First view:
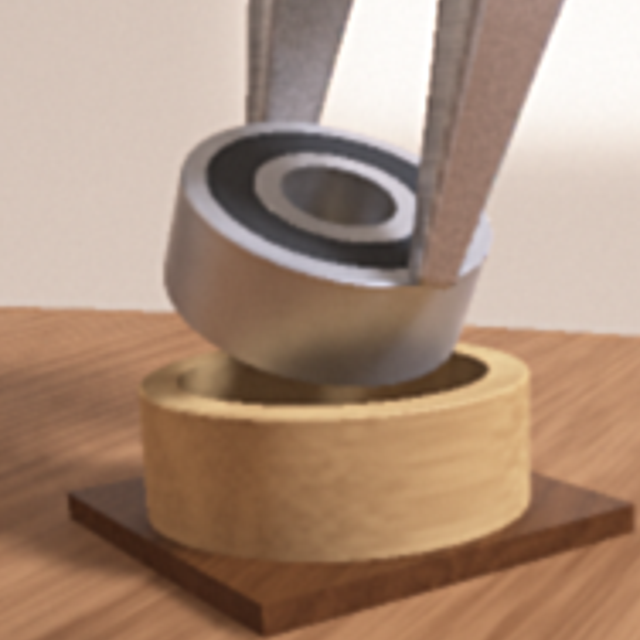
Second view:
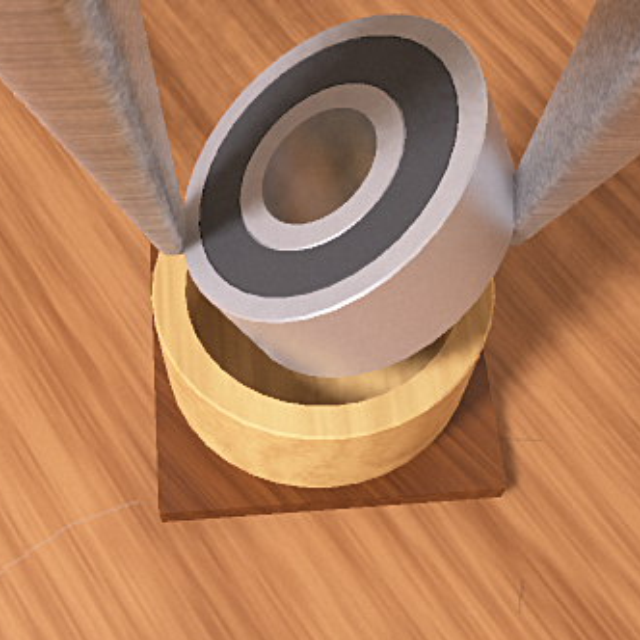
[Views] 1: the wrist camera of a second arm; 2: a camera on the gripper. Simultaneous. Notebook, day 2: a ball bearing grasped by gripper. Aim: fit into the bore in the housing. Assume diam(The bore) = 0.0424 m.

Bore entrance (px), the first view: [333, 371]
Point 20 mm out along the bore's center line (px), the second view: [329, 184]
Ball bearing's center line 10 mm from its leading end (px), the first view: [329, 231]
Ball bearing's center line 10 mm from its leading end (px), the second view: [335, 194]
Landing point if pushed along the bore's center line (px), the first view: [316, 365]
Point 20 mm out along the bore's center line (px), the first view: [327, 224]
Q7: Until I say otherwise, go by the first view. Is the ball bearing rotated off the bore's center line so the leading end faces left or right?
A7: Left
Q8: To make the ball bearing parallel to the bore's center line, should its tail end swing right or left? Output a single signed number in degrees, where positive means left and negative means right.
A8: 14
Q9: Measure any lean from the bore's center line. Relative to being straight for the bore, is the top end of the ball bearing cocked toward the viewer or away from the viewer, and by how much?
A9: Toward the viewer, 25°
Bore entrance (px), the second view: [321, 283]
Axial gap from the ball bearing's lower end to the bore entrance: 10.2 mm
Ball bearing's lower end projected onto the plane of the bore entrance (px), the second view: [358, 285]
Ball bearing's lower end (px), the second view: [365, 239]
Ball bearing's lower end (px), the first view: [313, 292]
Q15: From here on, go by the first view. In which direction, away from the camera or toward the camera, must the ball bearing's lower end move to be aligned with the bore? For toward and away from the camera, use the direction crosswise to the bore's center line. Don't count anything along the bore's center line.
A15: Toward
